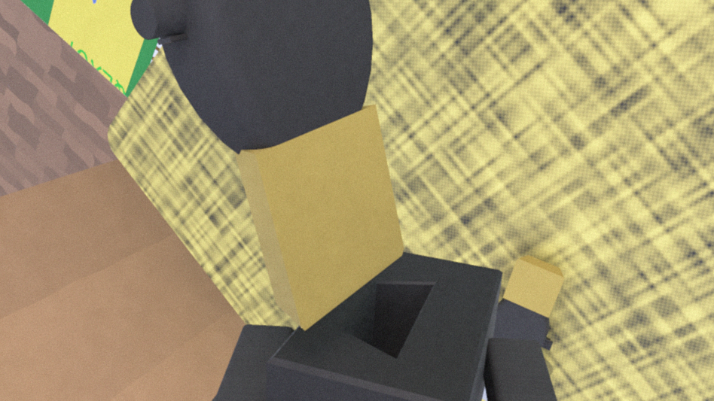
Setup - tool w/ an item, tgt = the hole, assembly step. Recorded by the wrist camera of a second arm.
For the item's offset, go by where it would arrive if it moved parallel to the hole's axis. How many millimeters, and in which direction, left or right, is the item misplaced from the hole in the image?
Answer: 9.3 mm, left
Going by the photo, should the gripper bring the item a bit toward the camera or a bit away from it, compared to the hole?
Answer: A bit away from the camera, 15.0 mm.
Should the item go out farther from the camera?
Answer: Yes
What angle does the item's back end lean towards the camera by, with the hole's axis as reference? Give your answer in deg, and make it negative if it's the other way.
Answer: 0
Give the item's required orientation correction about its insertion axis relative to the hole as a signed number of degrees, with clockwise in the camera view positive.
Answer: -19°
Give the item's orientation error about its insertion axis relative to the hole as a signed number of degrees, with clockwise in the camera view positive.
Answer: 19°
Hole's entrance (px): (388, 309)
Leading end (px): (337, 285)
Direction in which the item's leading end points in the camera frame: [0.20, 0.93, 0.30]
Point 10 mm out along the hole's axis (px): (392, 262)
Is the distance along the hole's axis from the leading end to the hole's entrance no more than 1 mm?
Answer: No
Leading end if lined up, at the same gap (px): (393, 252)
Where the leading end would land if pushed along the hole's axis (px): (334, 349)
